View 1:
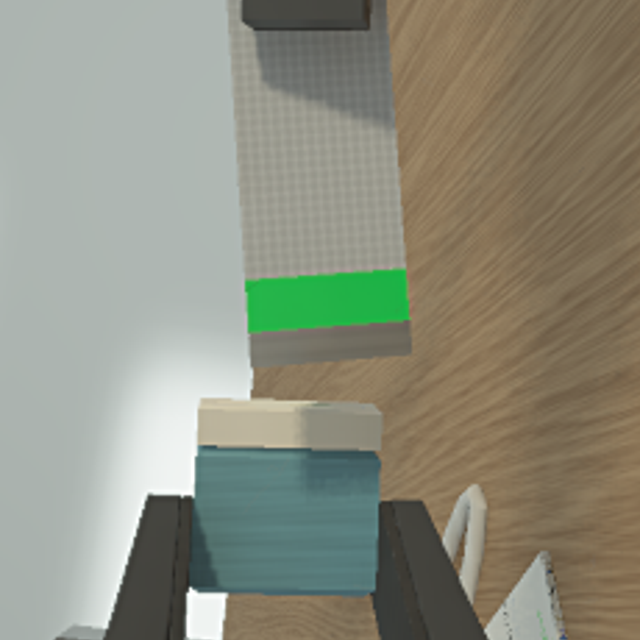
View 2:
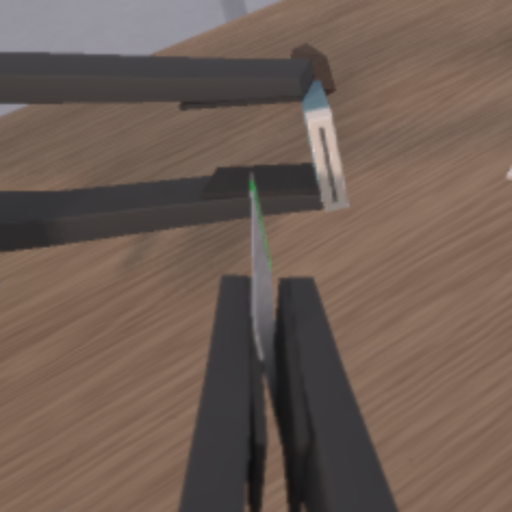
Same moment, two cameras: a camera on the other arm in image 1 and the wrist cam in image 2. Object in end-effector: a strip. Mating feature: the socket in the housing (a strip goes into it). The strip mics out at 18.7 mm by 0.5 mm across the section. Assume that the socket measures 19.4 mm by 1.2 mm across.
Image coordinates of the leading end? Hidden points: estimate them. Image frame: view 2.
[260, 212]
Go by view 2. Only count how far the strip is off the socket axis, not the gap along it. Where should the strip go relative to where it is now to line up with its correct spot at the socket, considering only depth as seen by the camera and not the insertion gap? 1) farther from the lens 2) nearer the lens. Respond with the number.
2
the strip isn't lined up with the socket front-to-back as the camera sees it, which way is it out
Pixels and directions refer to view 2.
back, away from the camera
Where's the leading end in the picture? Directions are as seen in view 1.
[331, 361]
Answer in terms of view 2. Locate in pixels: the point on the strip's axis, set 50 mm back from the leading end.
[266, 353]
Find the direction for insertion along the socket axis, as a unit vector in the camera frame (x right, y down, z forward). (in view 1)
[-0.05, 1.00, -0.06]
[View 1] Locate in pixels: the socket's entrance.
[289, 404]
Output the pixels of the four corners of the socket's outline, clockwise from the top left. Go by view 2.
[319, 128], [324, 127], [338, 201], [333, 203]
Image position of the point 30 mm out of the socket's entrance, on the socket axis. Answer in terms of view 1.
[299, 178]
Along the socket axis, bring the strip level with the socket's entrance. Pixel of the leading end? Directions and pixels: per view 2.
[258, 192]
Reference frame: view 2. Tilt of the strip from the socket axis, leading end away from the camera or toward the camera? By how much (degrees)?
away, 7 degrees
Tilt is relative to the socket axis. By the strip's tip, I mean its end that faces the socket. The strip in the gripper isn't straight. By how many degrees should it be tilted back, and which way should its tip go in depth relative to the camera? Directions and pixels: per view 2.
7°, tip toward the camera
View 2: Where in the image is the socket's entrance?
[329, 165]
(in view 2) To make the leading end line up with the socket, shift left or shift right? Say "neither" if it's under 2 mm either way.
right
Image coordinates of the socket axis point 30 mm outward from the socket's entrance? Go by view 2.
[350, 239]
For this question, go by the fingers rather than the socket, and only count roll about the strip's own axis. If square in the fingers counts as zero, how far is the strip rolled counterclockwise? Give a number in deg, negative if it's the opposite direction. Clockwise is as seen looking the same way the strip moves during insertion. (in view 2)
15
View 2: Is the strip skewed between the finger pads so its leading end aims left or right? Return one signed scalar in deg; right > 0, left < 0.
2
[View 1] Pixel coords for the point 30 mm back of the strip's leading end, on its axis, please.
[313, 101]
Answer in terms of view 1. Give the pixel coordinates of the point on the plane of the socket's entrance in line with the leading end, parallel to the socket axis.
[328, 435]
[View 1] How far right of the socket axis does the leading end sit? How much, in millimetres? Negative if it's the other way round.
5
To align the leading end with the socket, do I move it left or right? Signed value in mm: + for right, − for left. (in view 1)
-5
